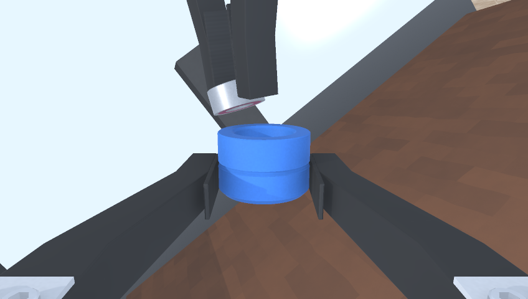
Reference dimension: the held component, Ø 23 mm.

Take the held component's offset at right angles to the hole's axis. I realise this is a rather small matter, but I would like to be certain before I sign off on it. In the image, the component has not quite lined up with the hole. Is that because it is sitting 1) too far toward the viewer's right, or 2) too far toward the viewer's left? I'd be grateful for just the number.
2
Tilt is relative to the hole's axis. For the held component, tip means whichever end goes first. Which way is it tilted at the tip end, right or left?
right
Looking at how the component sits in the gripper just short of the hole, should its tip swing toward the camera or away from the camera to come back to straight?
Its tip should swing 12° away from the camera.
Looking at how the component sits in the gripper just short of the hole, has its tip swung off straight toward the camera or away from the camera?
Its tip has swung 12° toward the camera.
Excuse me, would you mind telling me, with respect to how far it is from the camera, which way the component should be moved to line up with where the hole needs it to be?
Nearer the camera
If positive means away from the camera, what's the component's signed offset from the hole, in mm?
+18.8 mm
